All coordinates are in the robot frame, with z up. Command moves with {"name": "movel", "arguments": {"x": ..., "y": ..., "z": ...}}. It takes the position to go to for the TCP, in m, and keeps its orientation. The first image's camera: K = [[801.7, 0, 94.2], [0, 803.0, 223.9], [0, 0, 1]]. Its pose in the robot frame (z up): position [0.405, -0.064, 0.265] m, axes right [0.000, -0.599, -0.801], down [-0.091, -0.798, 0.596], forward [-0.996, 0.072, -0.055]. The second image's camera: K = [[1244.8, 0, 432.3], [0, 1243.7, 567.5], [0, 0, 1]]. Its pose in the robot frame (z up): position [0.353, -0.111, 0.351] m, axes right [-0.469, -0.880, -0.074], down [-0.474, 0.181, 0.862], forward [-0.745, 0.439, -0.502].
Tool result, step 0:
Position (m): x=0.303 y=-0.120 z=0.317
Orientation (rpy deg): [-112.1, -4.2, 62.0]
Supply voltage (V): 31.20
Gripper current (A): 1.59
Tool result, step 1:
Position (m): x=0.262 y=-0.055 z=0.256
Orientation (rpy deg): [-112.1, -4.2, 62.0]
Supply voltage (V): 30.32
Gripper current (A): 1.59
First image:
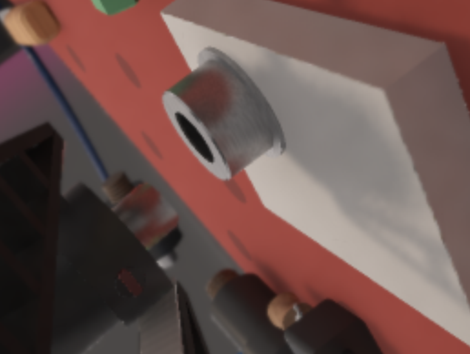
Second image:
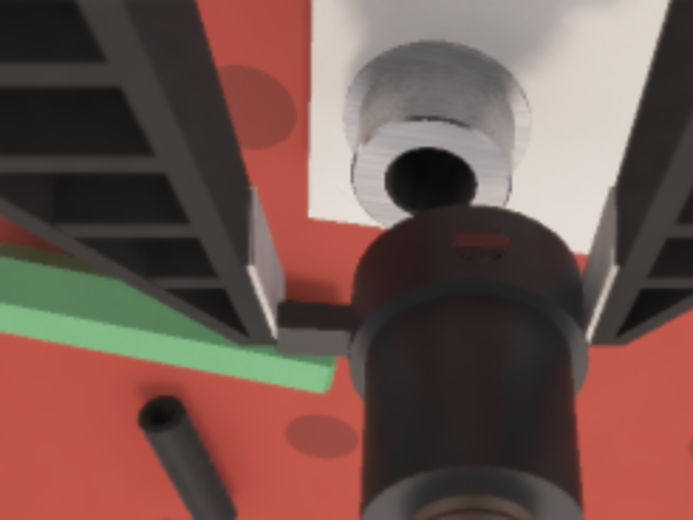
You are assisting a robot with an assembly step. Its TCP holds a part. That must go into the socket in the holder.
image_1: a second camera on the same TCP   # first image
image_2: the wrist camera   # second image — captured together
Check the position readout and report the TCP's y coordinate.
-0.055
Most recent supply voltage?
30.32 V
